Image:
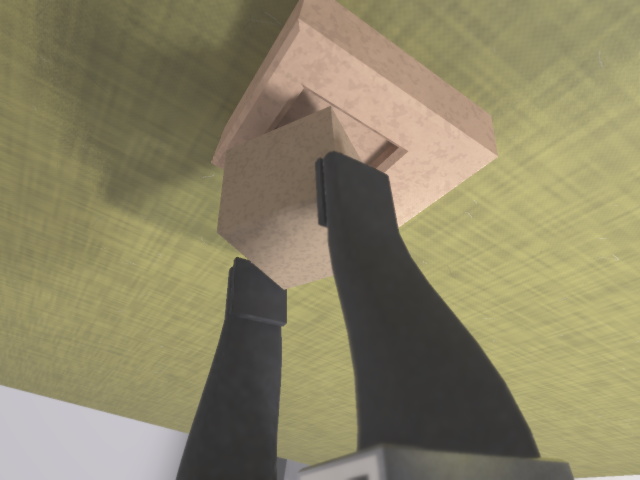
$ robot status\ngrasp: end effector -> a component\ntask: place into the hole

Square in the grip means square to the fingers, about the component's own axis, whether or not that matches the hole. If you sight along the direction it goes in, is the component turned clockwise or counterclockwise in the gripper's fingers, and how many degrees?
Clockwise, 32 degrees

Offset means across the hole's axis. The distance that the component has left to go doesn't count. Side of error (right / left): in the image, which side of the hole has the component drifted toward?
Left

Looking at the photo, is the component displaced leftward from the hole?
Yes

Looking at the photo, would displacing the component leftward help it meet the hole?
No

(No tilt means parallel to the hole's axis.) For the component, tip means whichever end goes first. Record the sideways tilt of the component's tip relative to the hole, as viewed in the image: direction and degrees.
Left, 10°

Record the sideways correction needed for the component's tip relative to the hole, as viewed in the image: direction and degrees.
Right, 10°

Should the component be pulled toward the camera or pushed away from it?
pushed

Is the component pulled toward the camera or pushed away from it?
pulled

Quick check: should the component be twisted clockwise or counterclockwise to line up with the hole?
counterclockwise

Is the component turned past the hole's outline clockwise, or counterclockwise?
clockwise
